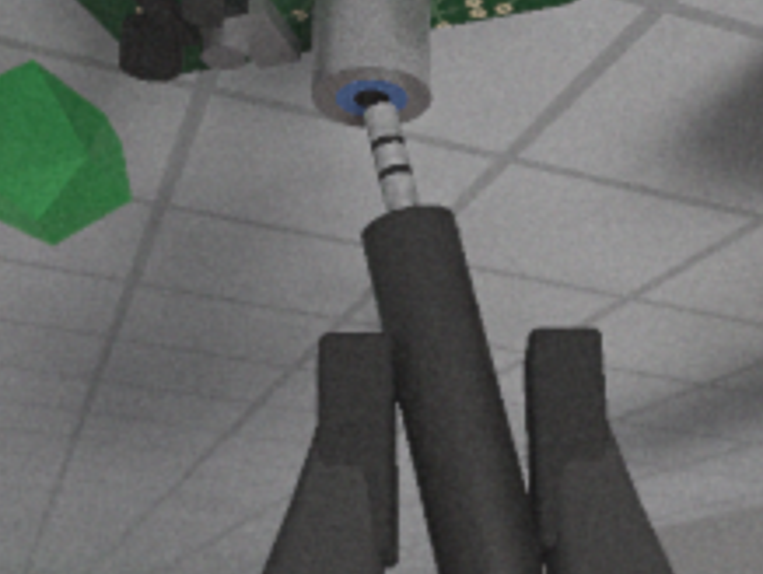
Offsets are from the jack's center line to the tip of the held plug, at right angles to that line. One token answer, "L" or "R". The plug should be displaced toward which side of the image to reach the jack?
L
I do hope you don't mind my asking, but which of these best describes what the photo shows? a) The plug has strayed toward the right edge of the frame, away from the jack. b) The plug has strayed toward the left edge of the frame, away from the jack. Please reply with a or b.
a
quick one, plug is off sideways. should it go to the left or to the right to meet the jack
to the left
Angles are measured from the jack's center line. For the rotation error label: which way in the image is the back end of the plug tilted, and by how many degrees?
Right, 12°
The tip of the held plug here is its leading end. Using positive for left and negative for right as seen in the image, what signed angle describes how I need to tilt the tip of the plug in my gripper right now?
-12°
